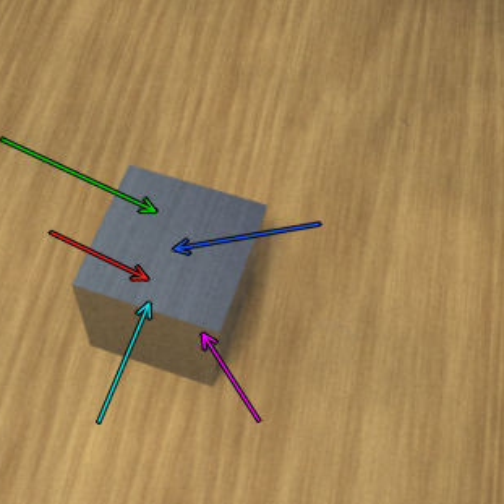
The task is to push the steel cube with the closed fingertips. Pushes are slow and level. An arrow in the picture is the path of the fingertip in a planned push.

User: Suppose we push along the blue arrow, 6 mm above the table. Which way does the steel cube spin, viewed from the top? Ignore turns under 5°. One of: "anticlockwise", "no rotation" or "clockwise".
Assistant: anticlockwise
